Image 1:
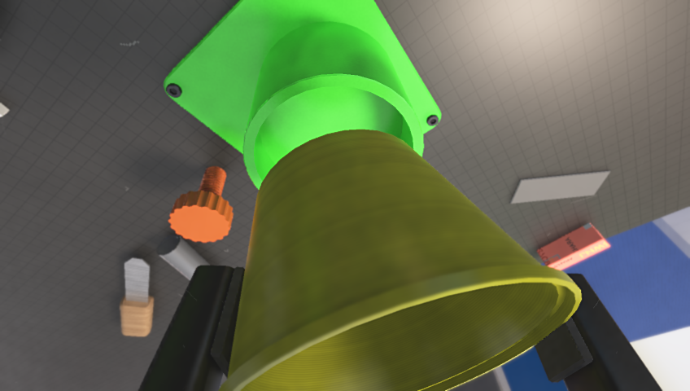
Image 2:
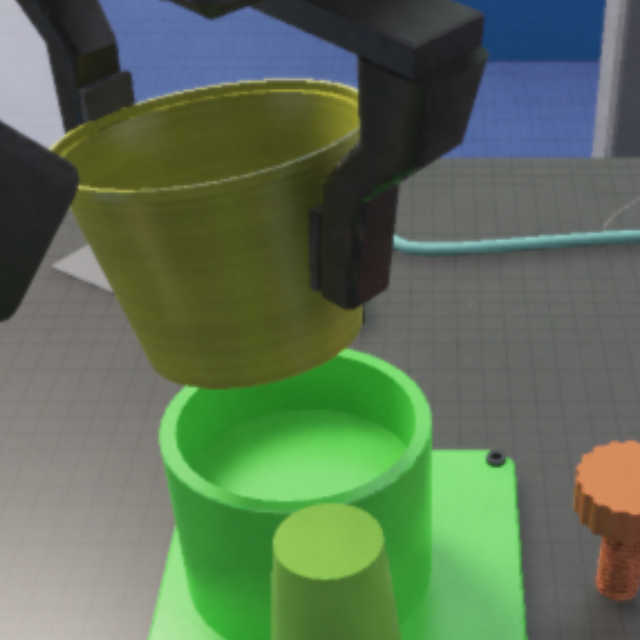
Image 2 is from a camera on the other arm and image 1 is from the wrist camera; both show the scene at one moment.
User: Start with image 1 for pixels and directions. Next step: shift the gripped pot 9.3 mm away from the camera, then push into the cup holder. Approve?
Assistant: No. Tilt the gripped pot's tail end 10° left and 2° toward the camera, pivoting on its leading end. Then make that move, and guide it straight in.
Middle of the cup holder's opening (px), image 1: (335, 161)
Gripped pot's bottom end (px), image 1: (343, 201)
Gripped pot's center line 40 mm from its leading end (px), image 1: (393, 343)
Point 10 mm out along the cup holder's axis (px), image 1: (337, 179)
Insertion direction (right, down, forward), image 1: [-0.09, -0.70, 0.71]
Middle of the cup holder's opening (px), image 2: (296, 421)
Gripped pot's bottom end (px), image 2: (256, 335)
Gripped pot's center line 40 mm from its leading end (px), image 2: (215, 160)
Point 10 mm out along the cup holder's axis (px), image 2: (293, 388)
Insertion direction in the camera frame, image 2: [0.00, 0.74, 0.67]
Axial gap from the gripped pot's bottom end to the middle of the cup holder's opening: 29.9 mm
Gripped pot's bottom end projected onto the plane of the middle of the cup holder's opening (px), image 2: (268, 439)
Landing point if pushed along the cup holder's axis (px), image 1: (336, 140)
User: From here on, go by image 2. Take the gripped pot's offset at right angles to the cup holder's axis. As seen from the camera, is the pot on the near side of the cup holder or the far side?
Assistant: near
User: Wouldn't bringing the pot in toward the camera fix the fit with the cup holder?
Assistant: No
